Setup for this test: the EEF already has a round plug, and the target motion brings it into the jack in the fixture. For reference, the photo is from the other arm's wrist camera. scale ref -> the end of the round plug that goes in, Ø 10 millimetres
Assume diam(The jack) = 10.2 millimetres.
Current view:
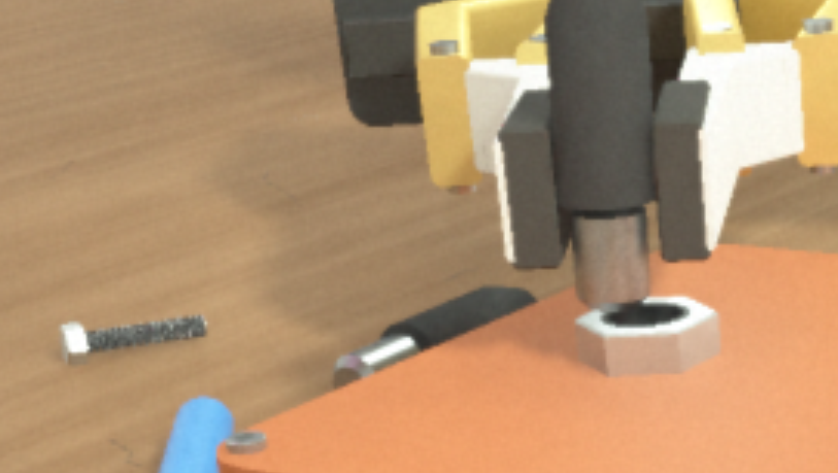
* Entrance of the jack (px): (646, 314)
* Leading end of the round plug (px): (614, 305)
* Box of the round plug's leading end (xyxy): [588, 298, 640, 311]
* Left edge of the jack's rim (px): (607, 318)
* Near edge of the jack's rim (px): (647, 325)
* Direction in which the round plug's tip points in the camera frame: [0.04, 0.93, 0.37]
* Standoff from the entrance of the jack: 2.0 mm
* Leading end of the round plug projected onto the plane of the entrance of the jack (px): (615, 319)
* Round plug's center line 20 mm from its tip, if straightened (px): (600, 154)

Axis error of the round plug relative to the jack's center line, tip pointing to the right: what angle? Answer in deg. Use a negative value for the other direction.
-1
